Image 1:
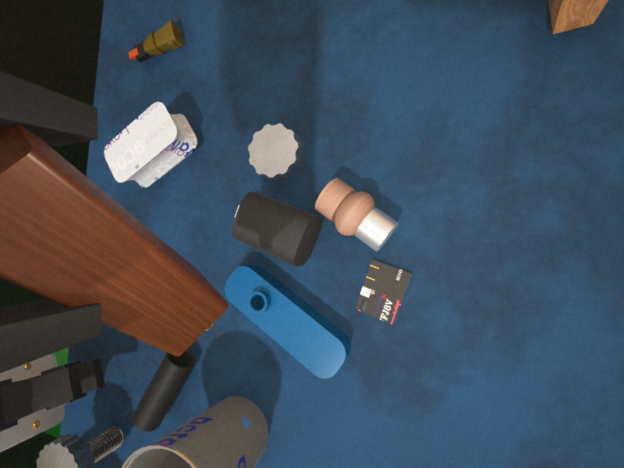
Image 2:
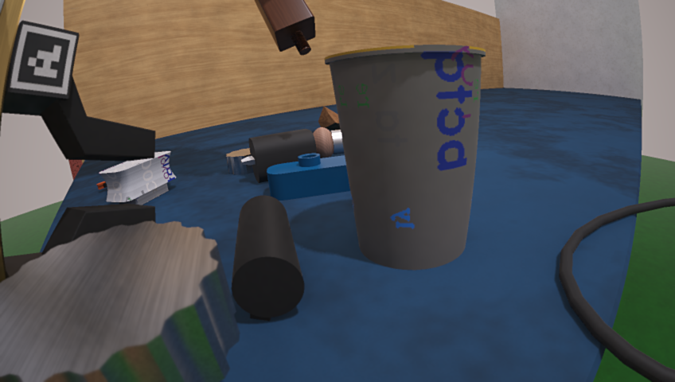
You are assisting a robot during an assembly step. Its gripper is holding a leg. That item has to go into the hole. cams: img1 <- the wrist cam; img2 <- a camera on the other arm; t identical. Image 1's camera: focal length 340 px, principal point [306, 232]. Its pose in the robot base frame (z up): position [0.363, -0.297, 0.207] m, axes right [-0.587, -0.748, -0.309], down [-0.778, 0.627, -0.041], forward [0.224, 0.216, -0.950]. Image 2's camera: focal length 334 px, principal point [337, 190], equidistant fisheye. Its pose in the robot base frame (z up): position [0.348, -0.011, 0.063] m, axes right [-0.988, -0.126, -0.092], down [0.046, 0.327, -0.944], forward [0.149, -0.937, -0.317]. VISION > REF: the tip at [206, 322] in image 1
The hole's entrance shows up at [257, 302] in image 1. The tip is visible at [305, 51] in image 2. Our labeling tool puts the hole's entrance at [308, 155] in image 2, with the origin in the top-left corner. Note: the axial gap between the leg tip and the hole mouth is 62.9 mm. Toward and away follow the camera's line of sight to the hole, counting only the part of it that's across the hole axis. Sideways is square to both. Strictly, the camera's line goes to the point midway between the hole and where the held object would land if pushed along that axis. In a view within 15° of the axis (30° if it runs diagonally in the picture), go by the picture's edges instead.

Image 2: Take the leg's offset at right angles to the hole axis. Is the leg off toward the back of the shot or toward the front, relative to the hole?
Toward the back

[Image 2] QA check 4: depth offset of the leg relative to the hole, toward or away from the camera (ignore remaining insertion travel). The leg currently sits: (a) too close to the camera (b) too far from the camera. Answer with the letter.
b

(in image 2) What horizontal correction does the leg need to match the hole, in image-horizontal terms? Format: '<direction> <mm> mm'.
left 4.7 mm

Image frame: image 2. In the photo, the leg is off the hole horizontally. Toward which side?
The right side

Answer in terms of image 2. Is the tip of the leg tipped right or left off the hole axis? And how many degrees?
Right, 19.1 degrees

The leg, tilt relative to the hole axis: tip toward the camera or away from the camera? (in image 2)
Toward

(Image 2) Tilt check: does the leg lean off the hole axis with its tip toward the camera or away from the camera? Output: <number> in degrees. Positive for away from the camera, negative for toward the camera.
-24.2
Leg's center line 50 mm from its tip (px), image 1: [121, 267]
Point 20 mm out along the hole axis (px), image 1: [240, 308]
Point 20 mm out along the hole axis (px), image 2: [305, 123]
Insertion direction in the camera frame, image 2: [0.09, 0.94, 0.32]
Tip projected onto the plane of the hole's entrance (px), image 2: [316, 152]
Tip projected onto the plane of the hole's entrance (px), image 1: [268, 299]

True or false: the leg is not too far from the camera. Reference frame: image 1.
True

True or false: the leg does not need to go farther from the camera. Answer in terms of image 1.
False
